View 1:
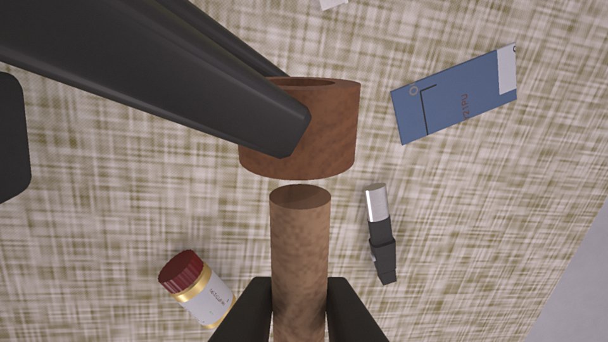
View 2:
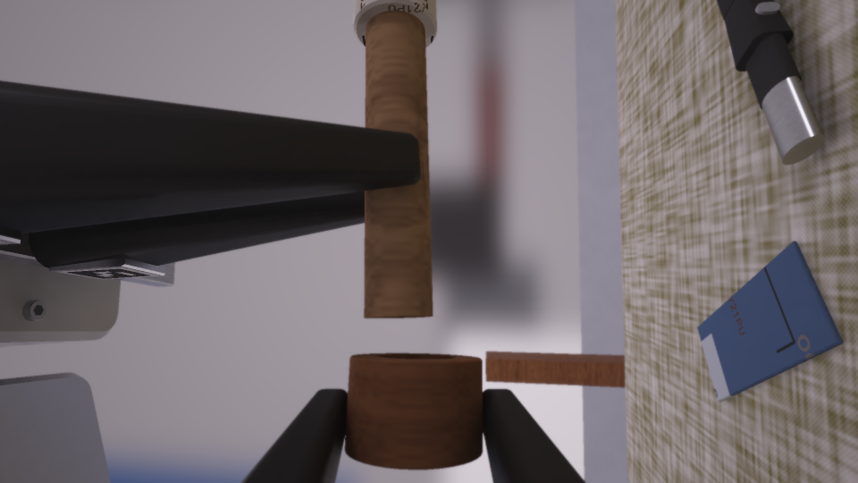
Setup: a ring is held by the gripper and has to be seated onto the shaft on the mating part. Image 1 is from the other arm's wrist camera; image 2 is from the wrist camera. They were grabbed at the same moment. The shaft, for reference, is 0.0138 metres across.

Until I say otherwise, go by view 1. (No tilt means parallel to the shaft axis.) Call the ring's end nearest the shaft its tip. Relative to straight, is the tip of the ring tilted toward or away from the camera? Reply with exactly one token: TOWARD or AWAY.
AWAY
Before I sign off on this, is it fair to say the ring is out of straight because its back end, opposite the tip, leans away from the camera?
No
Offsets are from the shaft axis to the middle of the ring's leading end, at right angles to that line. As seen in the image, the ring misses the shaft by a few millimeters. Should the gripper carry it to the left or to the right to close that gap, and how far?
To the right, 0.8 mm
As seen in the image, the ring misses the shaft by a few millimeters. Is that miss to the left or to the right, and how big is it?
To the left, 0.8 mm
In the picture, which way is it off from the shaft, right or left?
left
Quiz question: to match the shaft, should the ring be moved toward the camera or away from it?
Toward it
